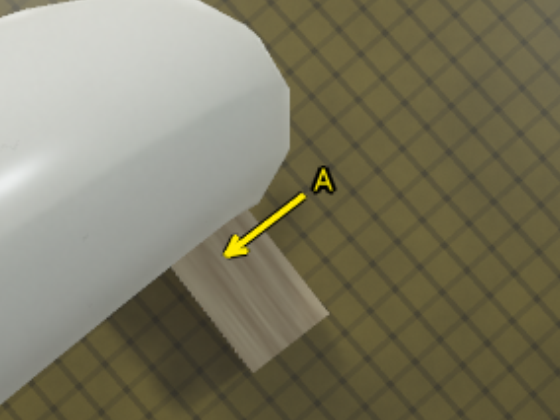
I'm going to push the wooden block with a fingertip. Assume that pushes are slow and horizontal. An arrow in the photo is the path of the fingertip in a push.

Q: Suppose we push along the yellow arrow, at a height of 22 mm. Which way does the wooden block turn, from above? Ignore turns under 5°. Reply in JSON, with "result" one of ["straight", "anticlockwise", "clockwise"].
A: {"result": "anticlockwise"}
